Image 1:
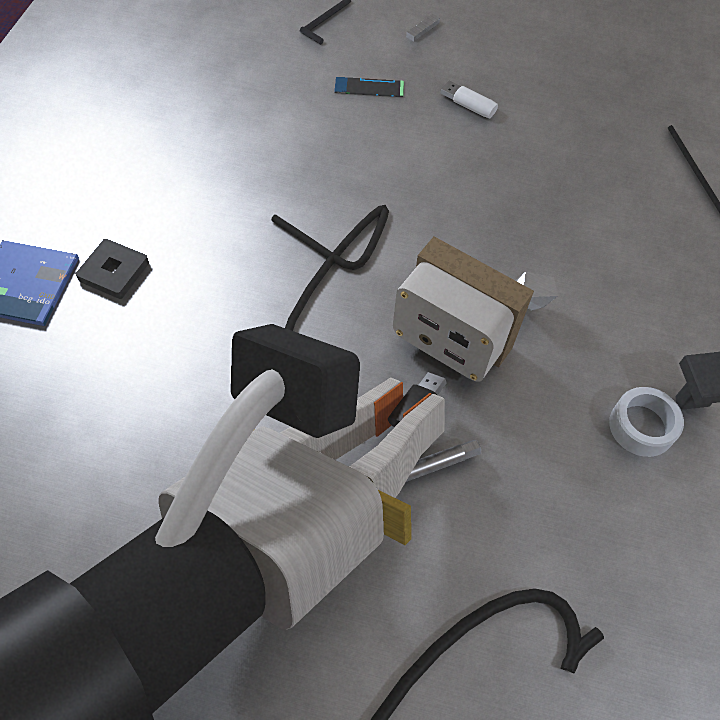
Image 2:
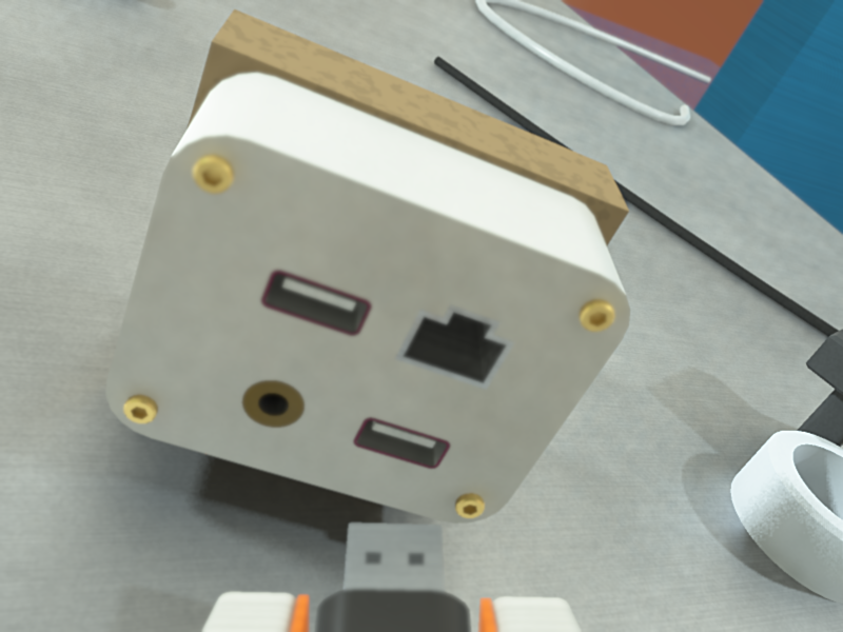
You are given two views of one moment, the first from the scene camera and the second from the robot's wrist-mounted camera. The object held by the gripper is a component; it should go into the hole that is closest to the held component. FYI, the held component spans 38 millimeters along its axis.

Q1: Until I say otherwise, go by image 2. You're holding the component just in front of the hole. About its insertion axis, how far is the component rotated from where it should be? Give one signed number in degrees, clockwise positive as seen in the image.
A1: -21°
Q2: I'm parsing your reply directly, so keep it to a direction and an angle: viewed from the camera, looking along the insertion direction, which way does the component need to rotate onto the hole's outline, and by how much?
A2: clockwise 21°
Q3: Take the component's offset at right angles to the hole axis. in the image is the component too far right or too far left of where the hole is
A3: too far left
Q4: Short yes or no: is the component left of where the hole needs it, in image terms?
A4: Yes
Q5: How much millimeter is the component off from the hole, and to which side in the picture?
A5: 0.8 mm to the left
